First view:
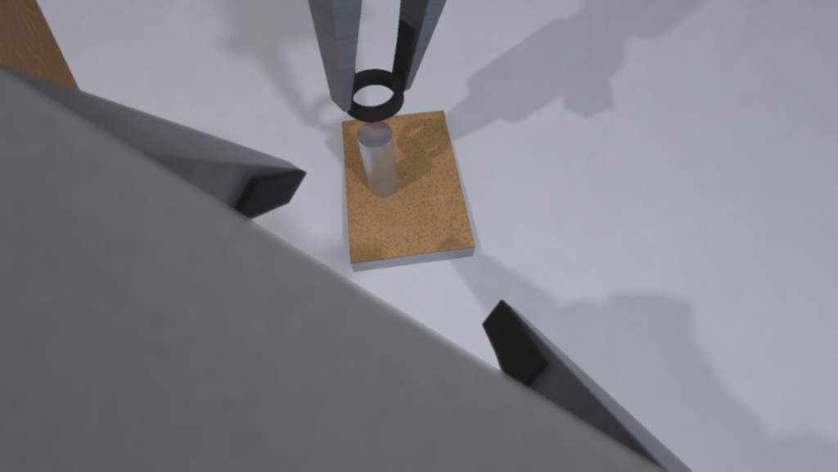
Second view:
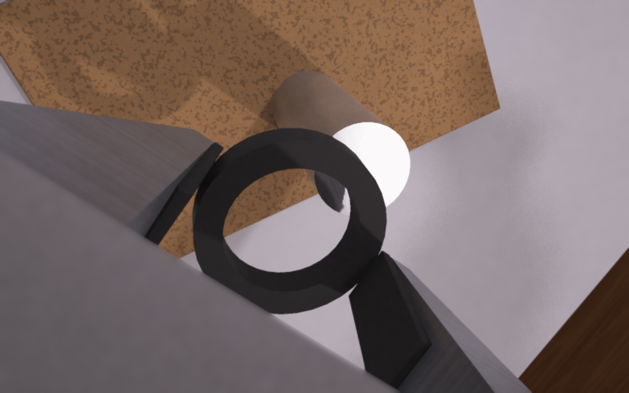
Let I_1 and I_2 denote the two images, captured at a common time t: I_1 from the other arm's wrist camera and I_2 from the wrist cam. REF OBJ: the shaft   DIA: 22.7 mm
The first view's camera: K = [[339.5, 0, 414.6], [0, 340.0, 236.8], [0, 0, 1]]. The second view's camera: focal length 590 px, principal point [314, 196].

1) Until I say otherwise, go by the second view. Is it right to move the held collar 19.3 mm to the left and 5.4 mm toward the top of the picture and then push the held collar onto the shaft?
No. That move goes the wrong way. Move the held collar 19.3 mm to the right and 5.4 mm toward the top of the picture. Then slide it straight on.
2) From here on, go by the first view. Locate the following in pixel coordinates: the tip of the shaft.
[374, 133]
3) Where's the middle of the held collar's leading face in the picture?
[373, 100]
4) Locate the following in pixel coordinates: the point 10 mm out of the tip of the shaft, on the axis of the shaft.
[372, 122]
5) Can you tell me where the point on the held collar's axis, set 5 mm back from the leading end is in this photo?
[372, 93]
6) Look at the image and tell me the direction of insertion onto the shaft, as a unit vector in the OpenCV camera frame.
[0.01, 0.43, 0.90]
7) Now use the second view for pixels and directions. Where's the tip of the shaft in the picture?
[362, 170]
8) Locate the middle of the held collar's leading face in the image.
[286, 215]
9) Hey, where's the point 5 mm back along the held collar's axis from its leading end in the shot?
[290, 226]
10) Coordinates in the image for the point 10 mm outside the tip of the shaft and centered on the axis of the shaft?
[376, 187]
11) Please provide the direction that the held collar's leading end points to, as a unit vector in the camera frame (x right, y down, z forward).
[-0.21, -0.42, 0.89]
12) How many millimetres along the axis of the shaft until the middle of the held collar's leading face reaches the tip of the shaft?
8.6 mm
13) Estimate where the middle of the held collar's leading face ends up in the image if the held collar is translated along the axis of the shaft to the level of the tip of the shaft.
[279, 200]
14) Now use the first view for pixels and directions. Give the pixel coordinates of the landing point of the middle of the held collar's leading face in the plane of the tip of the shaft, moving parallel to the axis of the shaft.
[375, 110]
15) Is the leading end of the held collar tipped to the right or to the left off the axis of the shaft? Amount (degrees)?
right, 1 degree
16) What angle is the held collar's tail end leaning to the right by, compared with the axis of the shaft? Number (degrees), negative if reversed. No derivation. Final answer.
-1
